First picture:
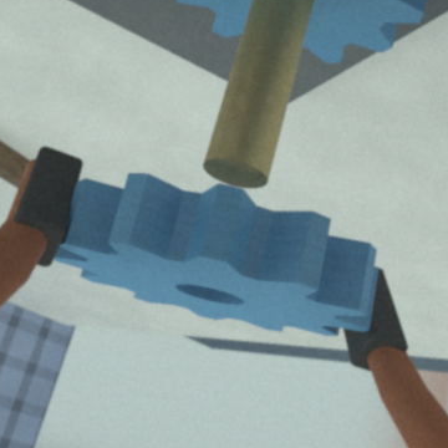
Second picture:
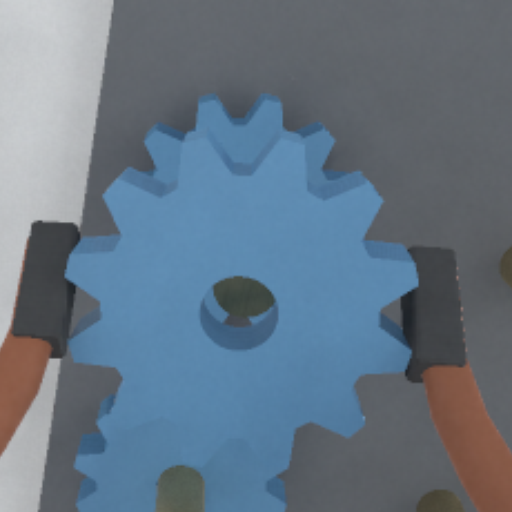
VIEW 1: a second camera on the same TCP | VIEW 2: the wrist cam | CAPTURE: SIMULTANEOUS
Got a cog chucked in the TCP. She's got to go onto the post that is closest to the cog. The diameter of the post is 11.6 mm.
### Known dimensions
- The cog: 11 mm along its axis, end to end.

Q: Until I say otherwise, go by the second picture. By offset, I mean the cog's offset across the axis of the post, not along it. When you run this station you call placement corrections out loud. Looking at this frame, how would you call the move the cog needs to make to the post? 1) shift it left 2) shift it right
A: 2
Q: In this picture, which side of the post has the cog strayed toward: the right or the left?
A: It has strayed toward the left.
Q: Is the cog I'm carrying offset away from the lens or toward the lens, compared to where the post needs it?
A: It's offset toward the lens.
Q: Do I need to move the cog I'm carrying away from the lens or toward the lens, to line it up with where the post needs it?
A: I need to move it away from the lens.
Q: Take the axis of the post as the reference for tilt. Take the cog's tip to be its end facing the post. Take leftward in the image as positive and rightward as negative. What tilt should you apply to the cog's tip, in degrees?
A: 2°
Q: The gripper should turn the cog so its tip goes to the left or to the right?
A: So the tip goes to the left.
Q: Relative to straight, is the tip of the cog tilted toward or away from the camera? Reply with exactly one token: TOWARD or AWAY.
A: AWAY
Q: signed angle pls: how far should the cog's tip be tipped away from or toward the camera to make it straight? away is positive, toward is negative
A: -3°
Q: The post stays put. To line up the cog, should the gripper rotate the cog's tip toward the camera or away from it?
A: Rotate the tip 3° toward the camera.
